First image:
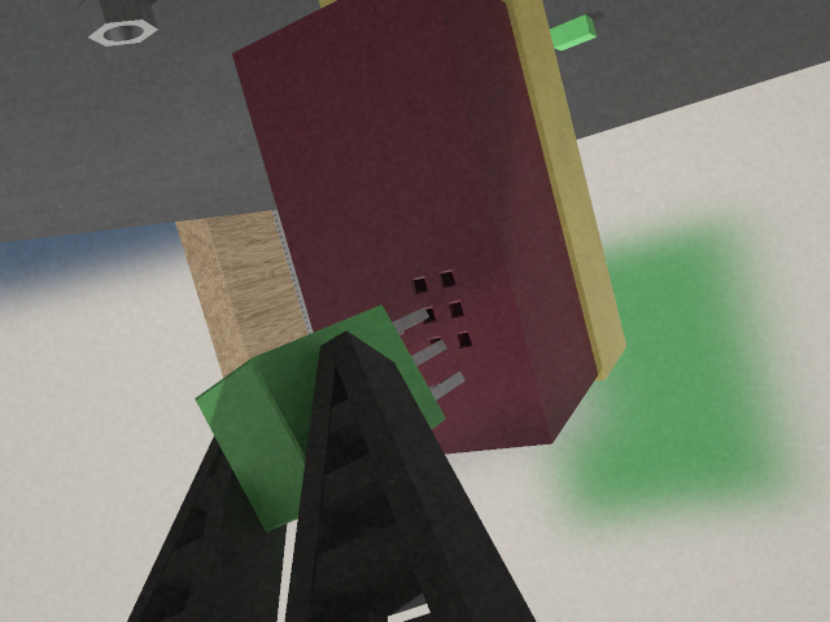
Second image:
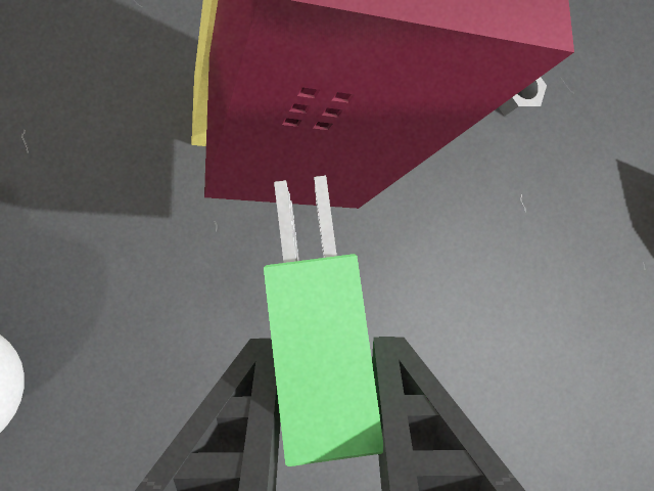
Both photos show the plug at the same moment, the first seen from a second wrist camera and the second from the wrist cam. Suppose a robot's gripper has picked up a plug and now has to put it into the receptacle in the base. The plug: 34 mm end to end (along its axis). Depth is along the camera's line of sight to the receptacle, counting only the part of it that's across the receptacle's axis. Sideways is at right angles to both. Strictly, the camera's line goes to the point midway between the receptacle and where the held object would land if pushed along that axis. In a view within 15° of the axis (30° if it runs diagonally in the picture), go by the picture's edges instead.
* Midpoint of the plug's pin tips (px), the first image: (428, 353)
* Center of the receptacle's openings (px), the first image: (441, 312)
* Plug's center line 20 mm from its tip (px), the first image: (340, 402)
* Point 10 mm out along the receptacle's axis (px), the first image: (414, 326)
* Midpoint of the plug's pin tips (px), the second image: (302, 191)
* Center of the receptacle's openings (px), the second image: (316, 110)
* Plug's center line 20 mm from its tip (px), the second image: (320, 338)
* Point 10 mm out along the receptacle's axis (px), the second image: (316, 174)
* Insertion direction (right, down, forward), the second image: [-0.01, -0.98, 0.19]
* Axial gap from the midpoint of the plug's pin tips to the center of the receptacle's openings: 13.8 mm
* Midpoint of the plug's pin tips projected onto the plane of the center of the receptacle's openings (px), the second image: (302, 97)
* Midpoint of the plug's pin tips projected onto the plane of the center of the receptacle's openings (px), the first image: (464, 330)

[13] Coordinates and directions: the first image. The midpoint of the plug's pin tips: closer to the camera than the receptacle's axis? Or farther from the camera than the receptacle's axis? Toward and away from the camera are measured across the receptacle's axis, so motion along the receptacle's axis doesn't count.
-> Closer

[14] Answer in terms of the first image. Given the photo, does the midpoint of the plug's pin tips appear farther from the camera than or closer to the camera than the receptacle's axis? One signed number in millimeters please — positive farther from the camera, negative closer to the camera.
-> -1.9

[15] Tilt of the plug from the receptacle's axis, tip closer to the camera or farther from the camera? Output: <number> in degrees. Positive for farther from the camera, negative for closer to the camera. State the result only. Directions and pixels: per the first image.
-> -7

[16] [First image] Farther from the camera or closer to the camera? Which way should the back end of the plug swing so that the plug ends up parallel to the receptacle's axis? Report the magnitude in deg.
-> 7 deg closer

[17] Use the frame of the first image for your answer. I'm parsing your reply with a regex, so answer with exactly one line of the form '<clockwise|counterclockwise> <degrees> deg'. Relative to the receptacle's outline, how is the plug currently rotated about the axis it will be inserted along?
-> counterclockwise 17 deg

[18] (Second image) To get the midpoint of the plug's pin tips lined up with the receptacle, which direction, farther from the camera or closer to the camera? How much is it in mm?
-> 4.3 mm farther

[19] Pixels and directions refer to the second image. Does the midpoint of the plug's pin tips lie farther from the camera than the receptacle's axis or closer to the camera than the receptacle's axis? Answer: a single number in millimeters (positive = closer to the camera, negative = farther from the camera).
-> 4.3
